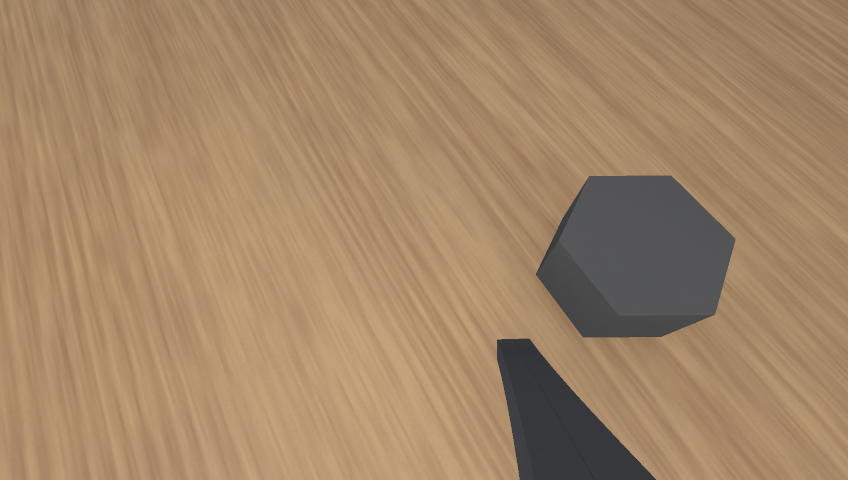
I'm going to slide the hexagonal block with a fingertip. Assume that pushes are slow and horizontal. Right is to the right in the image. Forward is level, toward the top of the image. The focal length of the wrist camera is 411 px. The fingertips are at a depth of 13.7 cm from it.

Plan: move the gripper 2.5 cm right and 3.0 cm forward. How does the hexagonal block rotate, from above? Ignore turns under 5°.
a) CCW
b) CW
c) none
b

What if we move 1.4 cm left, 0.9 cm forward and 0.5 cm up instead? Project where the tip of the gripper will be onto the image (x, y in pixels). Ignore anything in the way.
[469, 315]

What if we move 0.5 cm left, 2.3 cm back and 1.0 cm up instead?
[508, 420]
